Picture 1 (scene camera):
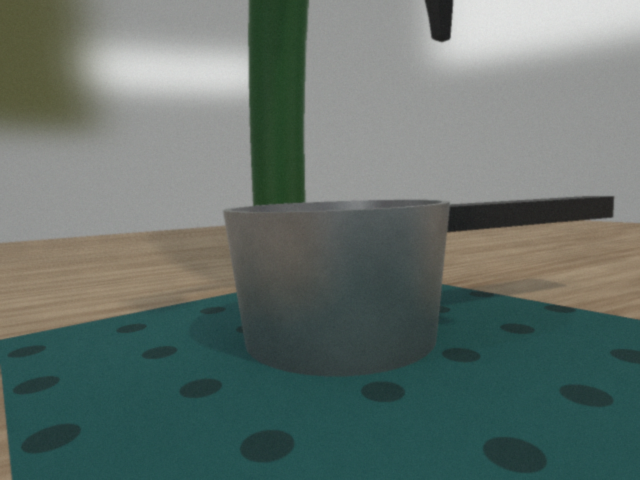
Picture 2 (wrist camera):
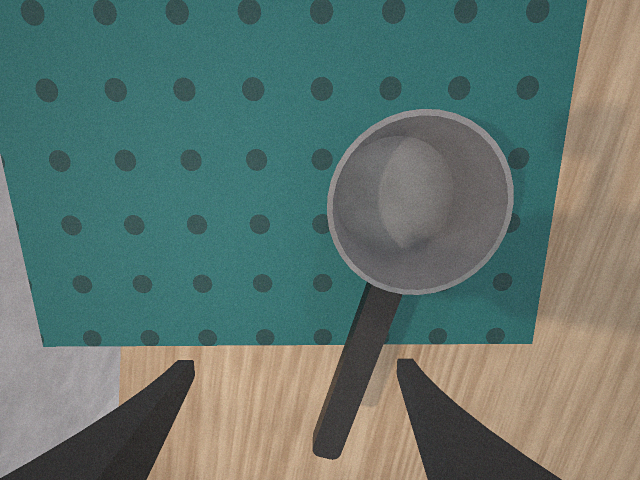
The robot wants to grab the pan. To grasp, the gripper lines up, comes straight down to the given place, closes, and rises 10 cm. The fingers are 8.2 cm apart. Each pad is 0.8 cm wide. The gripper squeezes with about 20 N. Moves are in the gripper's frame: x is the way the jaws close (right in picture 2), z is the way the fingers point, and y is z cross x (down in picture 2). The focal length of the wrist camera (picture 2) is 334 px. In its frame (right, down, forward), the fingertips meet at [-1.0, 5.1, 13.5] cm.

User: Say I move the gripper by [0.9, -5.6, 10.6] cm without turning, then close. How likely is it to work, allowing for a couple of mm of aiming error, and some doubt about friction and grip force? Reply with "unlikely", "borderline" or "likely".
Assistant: likely

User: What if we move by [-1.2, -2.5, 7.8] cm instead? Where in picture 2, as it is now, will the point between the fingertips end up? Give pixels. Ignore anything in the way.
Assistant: [283, 254]

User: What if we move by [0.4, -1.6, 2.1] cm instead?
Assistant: [306, 307]

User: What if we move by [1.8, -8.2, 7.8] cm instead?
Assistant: [333, 158]

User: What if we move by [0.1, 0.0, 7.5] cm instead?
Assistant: [305, 294]
